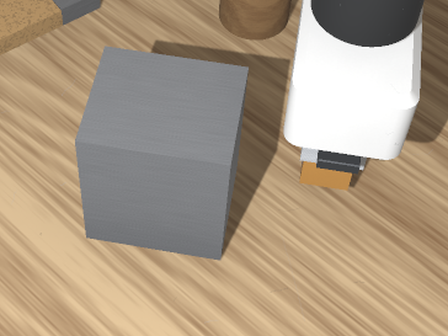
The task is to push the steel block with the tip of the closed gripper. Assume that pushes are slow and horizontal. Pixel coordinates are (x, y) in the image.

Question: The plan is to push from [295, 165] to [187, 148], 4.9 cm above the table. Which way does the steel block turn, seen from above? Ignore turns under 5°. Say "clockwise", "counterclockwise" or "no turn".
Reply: no turn
